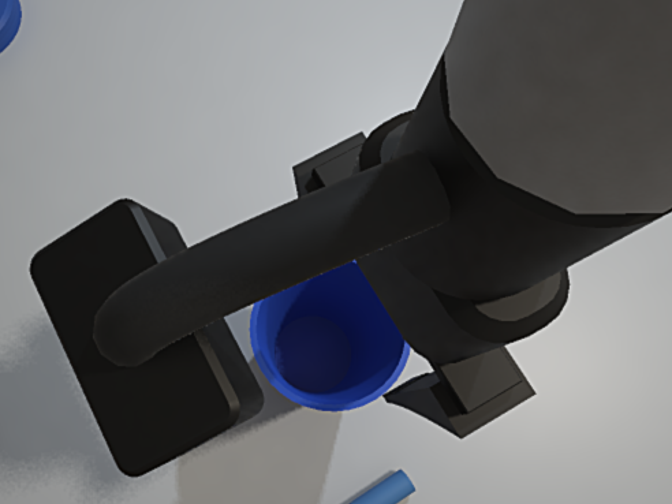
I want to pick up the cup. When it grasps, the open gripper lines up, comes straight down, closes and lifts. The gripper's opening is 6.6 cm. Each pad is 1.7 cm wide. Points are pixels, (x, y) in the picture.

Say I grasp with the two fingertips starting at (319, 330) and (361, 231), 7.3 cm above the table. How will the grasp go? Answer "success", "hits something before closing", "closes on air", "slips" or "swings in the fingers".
success
